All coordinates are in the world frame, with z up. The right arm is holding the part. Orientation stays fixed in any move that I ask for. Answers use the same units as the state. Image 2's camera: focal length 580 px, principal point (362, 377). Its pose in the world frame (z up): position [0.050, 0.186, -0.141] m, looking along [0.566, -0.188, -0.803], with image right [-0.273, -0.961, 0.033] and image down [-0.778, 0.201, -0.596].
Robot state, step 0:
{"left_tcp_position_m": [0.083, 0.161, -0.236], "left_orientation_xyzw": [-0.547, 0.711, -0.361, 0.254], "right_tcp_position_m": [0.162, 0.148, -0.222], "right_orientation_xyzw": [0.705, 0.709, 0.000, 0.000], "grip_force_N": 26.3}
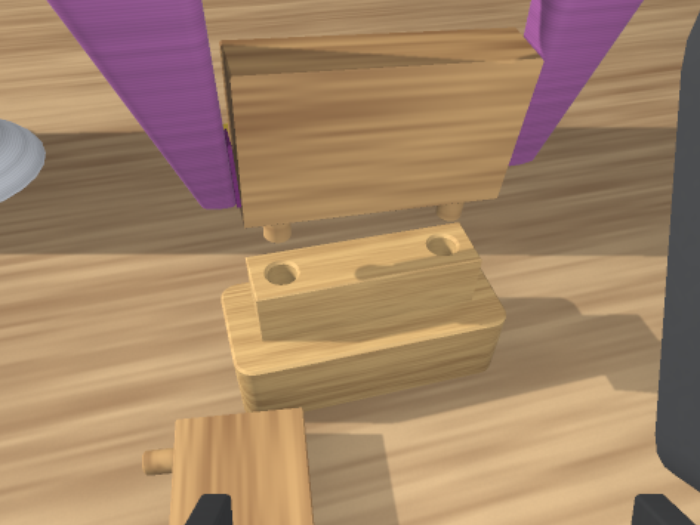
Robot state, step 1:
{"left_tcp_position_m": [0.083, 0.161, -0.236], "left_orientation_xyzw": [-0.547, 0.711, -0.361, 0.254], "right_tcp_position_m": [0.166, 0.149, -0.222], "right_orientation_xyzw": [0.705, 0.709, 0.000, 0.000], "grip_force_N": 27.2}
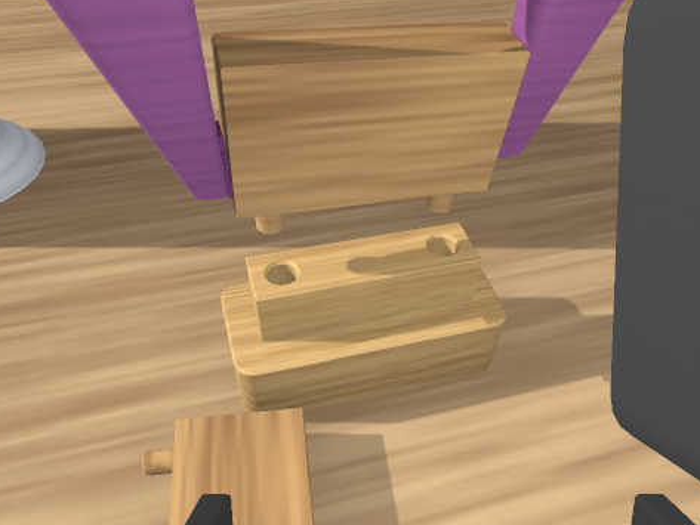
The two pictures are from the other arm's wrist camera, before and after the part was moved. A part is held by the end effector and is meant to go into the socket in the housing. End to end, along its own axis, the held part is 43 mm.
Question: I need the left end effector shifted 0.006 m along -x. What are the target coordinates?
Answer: [0.077, 0.161, -0.236]
